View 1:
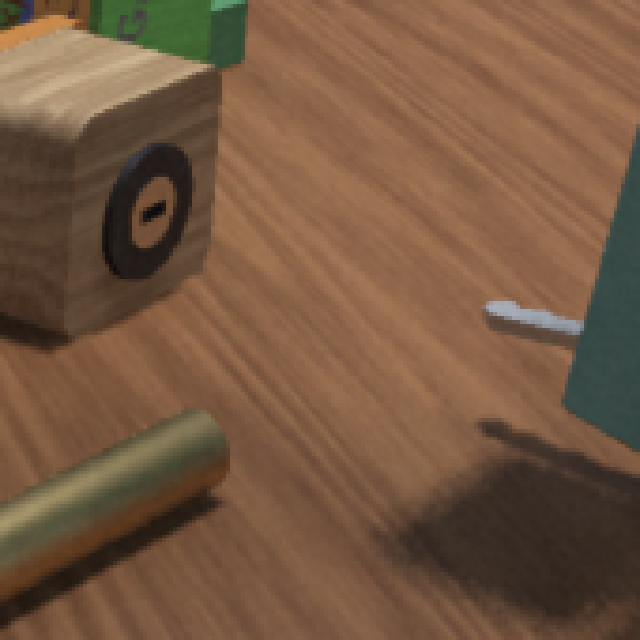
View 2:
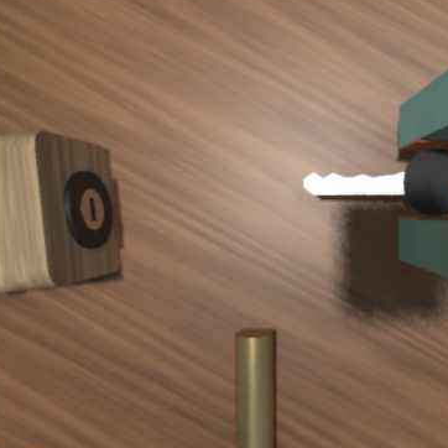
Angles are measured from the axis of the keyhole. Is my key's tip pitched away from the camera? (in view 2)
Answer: Yes.

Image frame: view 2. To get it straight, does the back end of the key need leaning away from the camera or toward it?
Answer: Away from the camera

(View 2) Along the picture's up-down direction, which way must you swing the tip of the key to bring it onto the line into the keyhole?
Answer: Downward

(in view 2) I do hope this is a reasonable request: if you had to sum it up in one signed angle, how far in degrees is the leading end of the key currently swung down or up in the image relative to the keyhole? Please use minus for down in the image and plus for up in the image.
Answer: +6°

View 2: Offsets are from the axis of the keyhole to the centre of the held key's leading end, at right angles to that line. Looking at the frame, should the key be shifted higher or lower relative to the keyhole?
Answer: Lower

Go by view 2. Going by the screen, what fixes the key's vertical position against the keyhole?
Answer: Bring it lower
